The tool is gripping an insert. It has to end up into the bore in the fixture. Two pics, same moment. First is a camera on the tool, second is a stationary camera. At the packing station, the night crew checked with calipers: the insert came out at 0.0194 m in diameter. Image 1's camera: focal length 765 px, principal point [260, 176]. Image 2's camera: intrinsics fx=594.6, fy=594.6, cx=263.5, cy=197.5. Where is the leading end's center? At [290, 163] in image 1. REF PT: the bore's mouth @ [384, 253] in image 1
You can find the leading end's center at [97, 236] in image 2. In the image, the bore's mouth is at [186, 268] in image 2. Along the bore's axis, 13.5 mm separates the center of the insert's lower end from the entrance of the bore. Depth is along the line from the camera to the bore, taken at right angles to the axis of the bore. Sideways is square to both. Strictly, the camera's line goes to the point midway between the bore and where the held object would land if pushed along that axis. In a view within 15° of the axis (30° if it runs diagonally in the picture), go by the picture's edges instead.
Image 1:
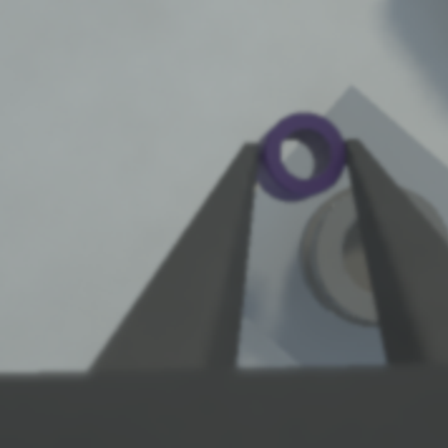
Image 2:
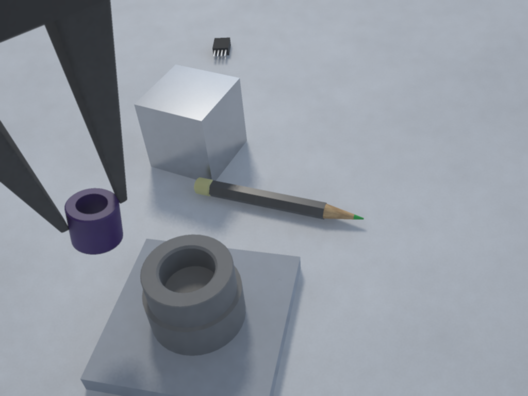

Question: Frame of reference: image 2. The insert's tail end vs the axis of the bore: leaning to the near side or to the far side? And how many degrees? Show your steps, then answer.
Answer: Leading end at [97, 236]
10 mm back along its center line: [94, 217]
If it were straight, that would be at [90, 218]
The difference has a component of 0.4 px to the far side
At about 1.81 px/mm, that's 0.4 / 1.81 = 0.2 mm
Its tail end leans asin(0.2 / 10) = 1° that way, so its leading end points to the near side
Final answer: 1 degree to the far side

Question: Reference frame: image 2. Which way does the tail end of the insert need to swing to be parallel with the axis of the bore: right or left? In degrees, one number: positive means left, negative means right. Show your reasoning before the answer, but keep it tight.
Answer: Leading end at [97, 236]
10 mm back along its center line: [94, 217]
If it were straight, that would be at [90, 218]
The difference has a component of 4.1 px right
At about 2.8 px/mm, that's 4.1 / 2.8 = 1.5 mm
Its tail end leans asin(1.5 / 10) = 9° that way, so its leading end points left
Final answer: 9

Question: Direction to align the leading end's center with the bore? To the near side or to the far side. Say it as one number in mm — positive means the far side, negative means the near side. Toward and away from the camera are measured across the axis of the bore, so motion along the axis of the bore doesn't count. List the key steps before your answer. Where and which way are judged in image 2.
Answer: Leading end at [97, 236], bore at [186, 268]
Gap along the axis ≈ 13.5 mm
Pushed straight in, it lands at [106, 259]
Its miss has a component of 34.2 px to the far side
Scale that way ≈ 1.89 px/mm
Offset = 34.2 / 1.89 = 18.1 mm
Final answer: -18.1

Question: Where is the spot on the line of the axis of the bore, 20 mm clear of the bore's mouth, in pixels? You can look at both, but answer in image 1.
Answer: [401, 251]

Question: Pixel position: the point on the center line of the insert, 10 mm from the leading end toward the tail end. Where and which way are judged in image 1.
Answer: [299, 157]

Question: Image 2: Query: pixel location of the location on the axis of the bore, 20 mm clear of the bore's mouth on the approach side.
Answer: [177, 233]

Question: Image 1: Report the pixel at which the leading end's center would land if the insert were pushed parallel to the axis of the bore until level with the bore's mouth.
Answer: [286, 170]
